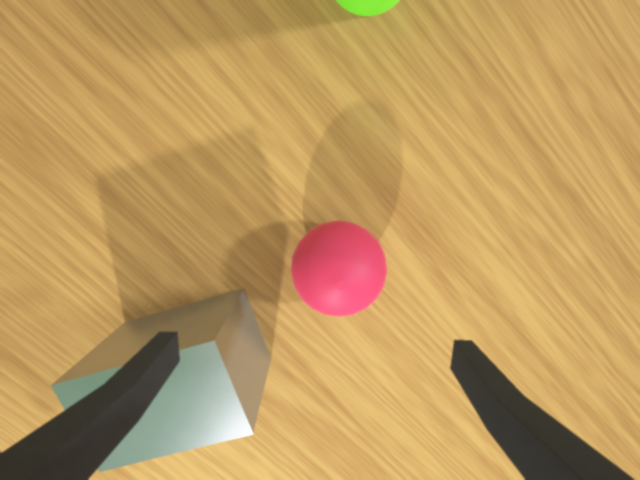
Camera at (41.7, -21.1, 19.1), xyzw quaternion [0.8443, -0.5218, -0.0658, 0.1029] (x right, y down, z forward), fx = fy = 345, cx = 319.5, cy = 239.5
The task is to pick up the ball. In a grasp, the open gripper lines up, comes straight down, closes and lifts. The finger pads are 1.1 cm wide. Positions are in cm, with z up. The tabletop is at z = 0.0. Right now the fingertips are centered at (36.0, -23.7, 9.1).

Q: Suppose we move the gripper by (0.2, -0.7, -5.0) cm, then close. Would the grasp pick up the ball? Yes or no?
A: No
